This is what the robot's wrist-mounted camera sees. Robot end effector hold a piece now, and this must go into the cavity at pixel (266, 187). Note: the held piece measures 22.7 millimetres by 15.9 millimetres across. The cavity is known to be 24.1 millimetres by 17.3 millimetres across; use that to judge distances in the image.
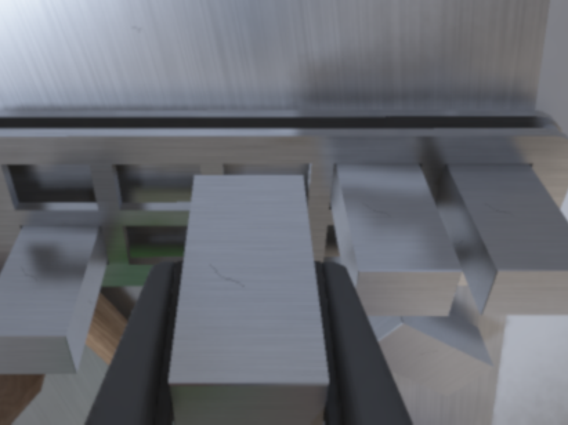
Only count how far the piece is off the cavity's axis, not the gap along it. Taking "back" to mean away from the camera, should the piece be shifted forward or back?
back

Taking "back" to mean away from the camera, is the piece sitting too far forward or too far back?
too far forward

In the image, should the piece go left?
No

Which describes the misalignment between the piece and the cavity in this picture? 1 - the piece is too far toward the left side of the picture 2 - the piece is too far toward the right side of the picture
1
